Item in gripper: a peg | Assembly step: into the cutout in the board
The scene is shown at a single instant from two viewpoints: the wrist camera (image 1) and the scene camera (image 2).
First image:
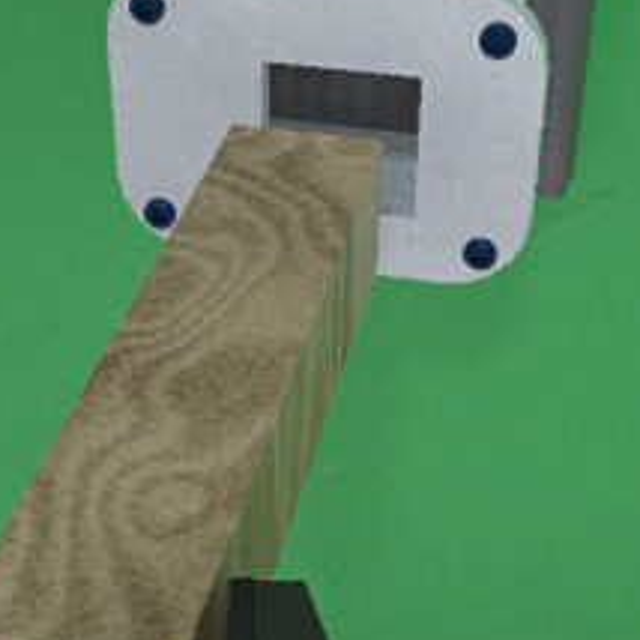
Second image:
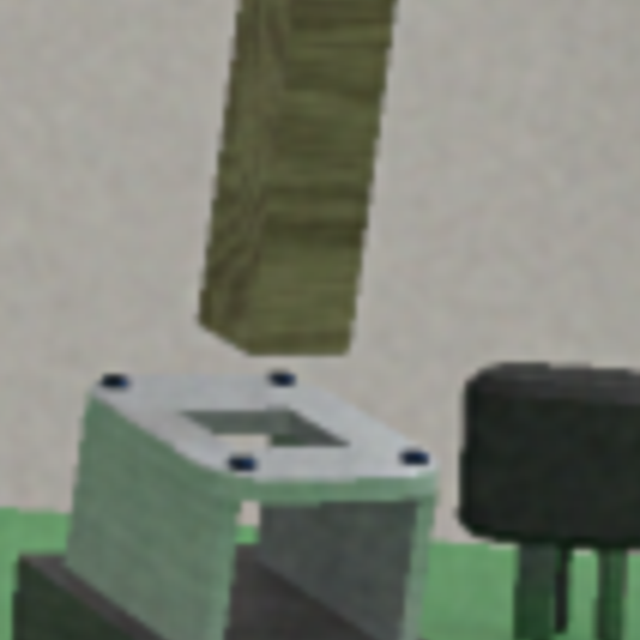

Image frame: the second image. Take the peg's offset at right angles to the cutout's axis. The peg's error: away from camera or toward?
Away from the camera.
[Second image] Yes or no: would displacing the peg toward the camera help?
Yes
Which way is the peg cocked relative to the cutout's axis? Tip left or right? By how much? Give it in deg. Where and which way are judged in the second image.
0°
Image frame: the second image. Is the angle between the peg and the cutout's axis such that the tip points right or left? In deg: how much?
0°
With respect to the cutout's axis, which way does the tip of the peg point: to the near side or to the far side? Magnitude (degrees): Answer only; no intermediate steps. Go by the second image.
0°
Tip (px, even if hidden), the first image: x=307, y=193
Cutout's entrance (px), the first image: x=339, y=141
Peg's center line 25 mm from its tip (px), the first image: x=250, y=323
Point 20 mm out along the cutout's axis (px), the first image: x=301, y=230
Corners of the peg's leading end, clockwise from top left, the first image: x=242, y=127, x=375, y=142, x=371, y=257, x=244, y=241
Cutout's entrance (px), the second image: x=264, y=428
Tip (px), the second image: x=272, y=342
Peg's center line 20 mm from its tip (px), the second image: x=290, y=207
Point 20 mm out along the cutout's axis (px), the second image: x=282, y=293
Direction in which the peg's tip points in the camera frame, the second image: [-0.13, 0.99, 0.11]
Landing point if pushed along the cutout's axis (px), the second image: x=261, y=426
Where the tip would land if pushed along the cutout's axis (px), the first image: x=331, y=140
